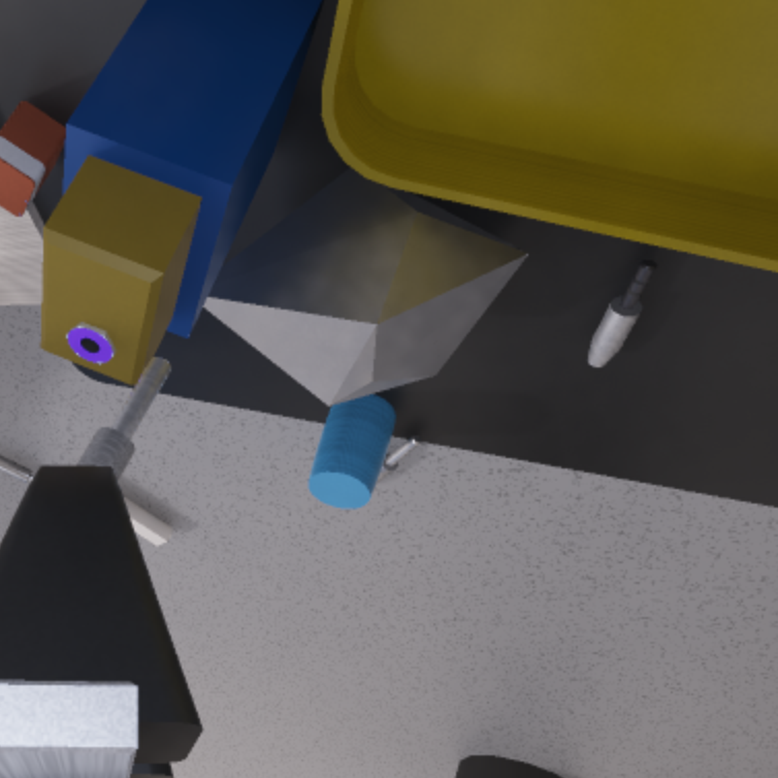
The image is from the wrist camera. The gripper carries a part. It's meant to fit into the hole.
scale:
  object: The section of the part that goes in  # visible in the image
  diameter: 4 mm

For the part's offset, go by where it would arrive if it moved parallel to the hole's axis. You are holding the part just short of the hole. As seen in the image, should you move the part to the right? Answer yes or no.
No
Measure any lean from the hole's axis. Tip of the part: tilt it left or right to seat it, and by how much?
Left by 4.3°
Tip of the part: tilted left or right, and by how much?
Right by 4.3°
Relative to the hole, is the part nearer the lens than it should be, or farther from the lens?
Nearer
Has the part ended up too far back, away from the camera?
No
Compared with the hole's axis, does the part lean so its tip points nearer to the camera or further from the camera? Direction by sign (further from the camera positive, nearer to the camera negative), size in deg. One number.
-2.8
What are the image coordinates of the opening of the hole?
(90, 345)
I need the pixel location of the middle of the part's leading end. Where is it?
(162, 362)
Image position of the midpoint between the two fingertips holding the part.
(78, 492)
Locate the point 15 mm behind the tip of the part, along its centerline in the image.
(123, 427)
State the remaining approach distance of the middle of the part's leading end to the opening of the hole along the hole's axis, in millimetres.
9.7 mm
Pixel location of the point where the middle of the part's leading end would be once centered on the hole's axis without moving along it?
(70, 381)
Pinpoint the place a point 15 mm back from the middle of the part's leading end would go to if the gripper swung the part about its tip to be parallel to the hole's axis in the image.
(131, 429)
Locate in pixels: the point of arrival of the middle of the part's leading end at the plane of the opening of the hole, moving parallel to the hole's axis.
(181, 322)
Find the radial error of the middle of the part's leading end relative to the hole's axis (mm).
23.0
